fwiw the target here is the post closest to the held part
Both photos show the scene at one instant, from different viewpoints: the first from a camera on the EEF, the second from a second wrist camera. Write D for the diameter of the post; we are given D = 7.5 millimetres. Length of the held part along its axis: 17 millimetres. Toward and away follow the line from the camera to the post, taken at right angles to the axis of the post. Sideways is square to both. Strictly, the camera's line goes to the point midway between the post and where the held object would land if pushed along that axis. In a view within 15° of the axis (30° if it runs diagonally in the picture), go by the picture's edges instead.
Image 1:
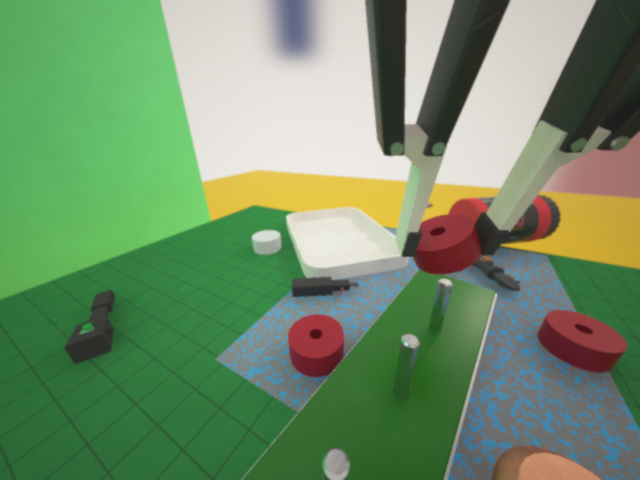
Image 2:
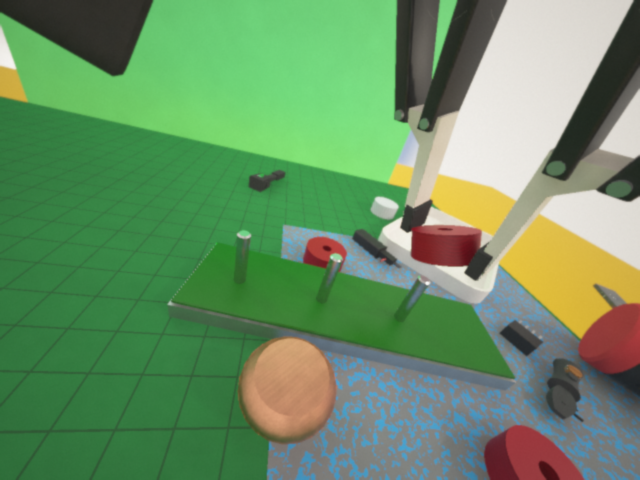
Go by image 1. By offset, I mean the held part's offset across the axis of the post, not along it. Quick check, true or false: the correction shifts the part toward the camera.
True
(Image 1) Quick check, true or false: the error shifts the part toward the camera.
False
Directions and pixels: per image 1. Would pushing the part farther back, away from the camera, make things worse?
Yes
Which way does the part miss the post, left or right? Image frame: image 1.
left
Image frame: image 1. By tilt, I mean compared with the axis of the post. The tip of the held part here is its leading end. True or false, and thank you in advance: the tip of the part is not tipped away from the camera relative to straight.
False
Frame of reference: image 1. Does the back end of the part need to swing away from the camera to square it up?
Yes
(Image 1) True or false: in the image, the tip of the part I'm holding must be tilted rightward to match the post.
False
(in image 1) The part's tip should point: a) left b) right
a
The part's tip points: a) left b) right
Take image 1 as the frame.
b
